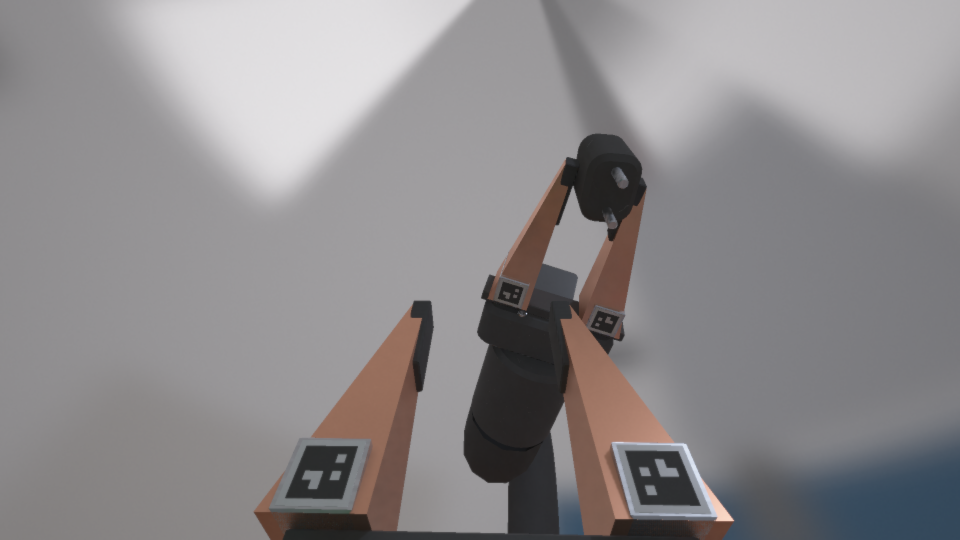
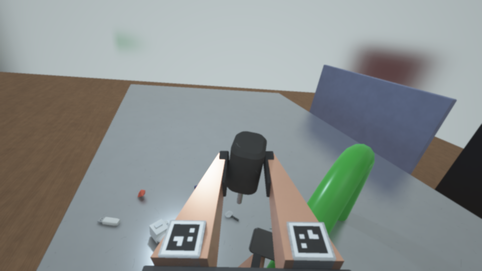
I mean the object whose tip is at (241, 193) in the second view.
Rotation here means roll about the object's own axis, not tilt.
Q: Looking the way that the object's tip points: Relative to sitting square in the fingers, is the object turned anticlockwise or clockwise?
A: Clockwise
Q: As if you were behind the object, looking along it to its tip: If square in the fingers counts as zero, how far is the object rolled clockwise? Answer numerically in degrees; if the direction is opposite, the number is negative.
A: 9
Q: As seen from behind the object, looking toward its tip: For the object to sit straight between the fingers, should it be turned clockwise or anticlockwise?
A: Anticlockwise
